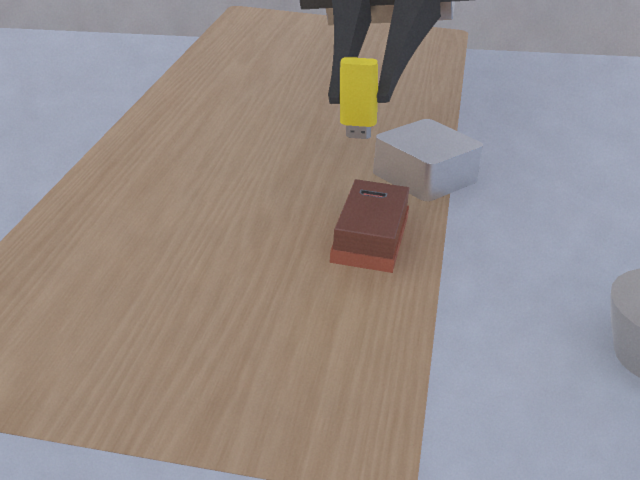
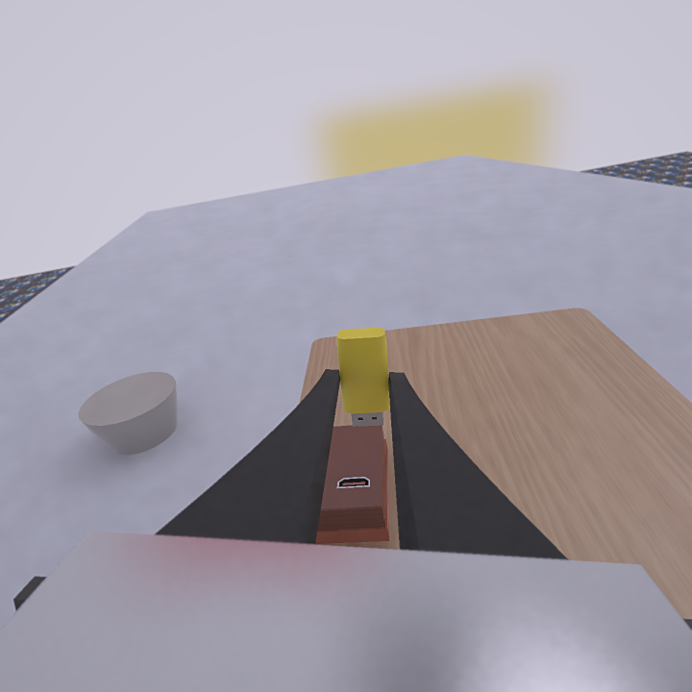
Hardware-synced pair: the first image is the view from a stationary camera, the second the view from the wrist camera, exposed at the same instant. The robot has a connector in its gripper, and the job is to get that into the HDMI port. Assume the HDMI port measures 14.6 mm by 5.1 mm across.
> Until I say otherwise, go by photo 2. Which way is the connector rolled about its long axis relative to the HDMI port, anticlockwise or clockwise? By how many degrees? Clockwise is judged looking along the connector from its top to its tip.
Anticlockwise, 2°

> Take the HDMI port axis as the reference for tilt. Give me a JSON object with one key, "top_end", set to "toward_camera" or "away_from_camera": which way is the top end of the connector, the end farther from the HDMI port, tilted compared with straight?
{"top_end": "away_from_camera"}

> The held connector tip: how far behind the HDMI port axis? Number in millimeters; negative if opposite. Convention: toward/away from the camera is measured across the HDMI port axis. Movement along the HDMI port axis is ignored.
-1.4

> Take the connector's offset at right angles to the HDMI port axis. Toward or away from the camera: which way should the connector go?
Away from the camera

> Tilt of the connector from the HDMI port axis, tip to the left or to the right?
Left

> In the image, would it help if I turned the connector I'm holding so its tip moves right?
Yes
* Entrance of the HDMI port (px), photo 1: (373, 194)
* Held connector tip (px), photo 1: (358, 136)
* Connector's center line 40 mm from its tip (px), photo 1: (359, 70)
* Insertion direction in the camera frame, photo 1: [-0.05, 0.85, 0.53]
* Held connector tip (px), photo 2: (368, 423)
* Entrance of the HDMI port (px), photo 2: (353, 482)
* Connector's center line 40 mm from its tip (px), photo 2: (361, 344)
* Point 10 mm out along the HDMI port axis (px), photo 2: (350, 467)
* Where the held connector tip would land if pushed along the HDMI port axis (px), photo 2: (377, 480)
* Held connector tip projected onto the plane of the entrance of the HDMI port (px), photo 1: (353, 191)

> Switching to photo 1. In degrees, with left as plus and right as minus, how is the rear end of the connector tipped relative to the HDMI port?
+4°
